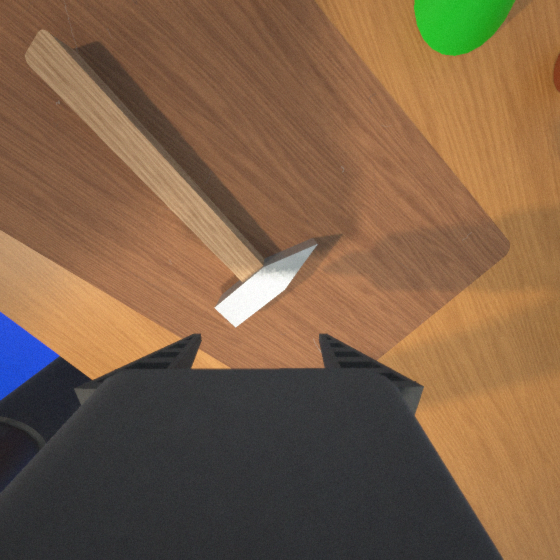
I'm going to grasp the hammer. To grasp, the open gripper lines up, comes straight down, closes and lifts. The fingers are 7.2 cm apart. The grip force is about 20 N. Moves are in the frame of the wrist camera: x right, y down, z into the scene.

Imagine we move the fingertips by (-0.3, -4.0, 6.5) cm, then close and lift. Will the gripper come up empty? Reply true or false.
true

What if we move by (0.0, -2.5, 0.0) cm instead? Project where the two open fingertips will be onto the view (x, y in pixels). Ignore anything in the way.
(201, 295) and (318, 295)

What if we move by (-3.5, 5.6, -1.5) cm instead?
(127, 448) and (260, 446)
